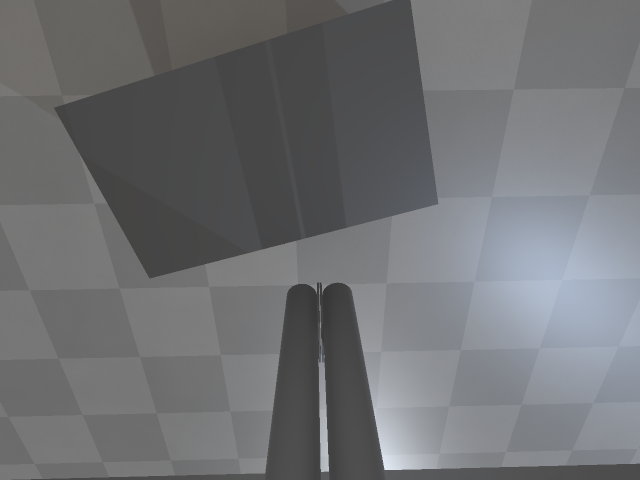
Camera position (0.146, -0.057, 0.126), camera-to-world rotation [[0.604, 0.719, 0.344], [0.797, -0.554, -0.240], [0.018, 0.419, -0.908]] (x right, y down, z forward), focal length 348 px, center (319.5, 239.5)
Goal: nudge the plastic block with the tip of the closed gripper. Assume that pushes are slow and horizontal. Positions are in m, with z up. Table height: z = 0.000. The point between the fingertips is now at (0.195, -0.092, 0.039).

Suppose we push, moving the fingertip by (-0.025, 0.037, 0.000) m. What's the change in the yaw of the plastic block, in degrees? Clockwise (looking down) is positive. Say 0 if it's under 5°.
-25

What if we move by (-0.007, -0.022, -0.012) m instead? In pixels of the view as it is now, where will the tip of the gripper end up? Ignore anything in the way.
(254, 299)

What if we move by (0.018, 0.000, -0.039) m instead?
(344, 274)

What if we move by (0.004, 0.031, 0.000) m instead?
(417, 253)
